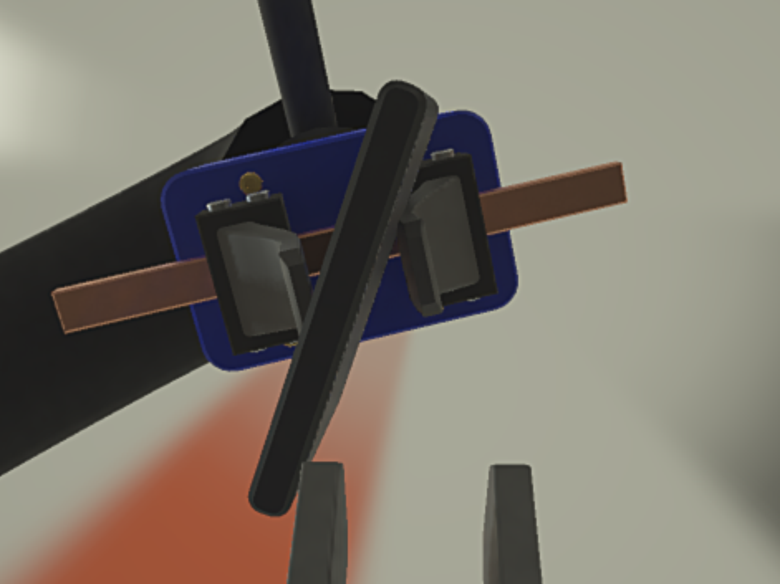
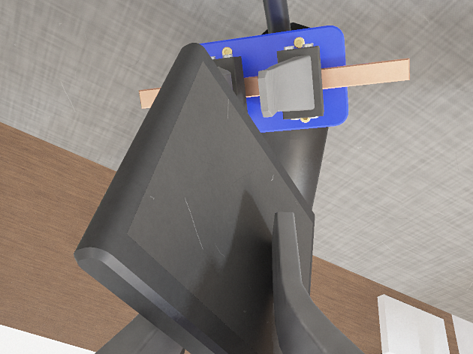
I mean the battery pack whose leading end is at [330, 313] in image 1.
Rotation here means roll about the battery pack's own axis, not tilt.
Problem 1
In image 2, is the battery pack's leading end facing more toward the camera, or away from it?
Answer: away

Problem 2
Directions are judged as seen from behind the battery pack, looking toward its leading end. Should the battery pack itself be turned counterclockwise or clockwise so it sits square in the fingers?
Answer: clockwise

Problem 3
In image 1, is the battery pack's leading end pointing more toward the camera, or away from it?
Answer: toward
